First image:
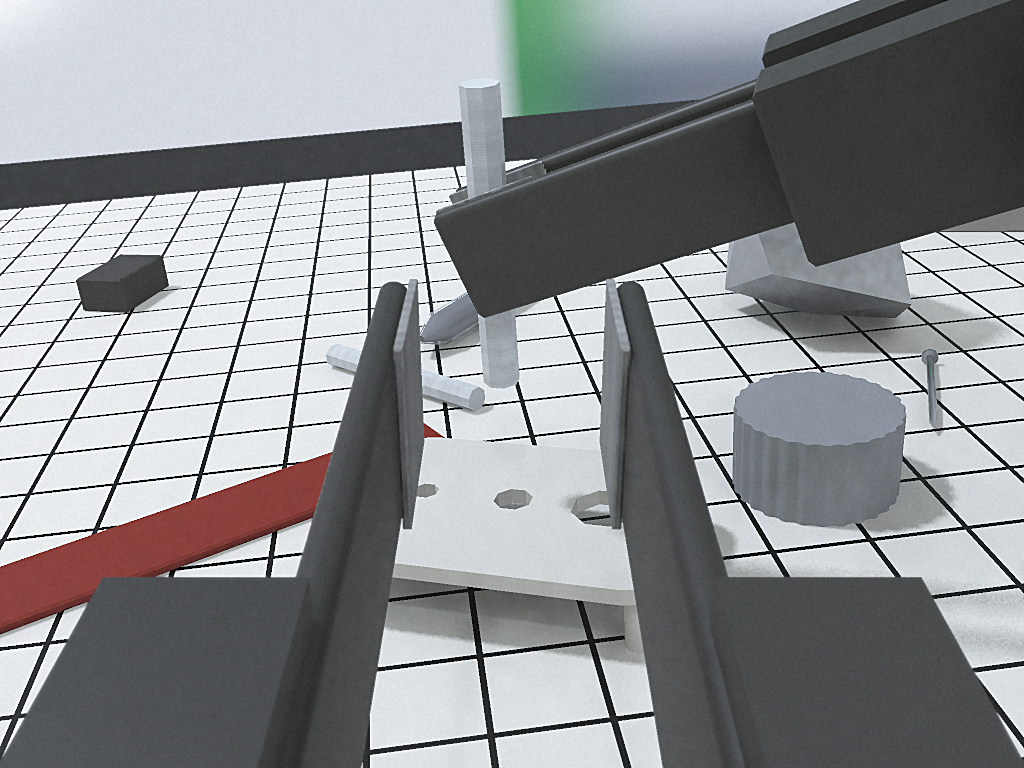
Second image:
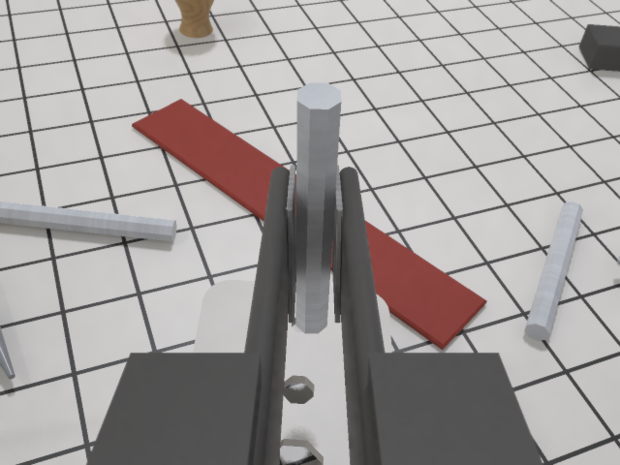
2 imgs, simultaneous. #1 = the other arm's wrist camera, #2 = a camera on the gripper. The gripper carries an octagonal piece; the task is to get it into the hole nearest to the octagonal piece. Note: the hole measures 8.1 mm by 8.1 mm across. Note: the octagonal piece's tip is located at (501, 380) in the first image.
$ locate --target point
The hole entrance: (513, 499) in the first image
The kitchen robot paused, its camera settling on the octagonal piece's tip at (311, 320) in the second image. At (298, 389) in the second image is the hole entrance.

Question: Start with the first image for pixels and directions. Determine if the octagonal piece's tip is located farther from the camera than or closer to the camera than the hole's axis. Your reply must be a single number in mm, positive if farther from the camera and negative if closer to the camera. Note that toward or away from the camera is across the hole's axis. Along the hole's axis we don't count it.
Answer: +1.4

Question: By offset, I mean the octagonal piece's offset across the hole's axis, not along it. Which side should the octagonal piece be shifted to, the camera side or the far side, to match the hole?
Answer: The camera side, 1.4 mm.

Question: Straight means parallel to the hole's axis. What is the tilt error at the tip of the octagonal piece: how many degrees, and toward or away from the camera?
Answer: 3° away from the camera

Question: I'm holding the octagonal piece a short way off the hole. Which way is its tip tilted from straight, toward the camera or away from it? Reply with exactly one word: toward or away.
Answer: away

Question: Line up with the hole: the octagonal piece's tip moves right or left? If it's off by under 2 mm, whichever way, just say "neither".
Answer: neither
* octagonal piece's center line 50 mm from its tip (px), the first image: (483, 144)
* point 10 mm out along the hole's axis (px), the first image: (510, 459)
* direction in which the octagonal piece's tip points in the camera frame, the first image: [0.06, 0.88, 0.48]
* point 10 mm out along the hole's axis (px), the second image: (300, 367)
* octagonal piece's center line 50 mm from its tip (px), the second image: (317, 150)
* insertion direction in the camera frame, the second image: [-0.08, 0.69, 0.72]
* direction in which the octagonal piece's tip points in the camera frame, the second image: [-0.02, 0.68, 0.73]
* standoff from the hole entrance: 28.0 mm
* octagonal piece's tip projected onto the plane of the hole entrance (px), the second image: (303, 386)
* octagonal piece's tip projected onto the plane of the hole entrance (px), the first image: (510, 495)

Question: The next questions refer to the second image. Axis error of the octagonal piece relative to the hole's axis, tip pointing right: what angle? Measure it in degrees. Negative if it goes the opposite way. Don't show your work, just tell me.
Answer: +3

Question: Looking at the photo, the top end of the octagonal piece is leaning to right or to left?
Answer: left
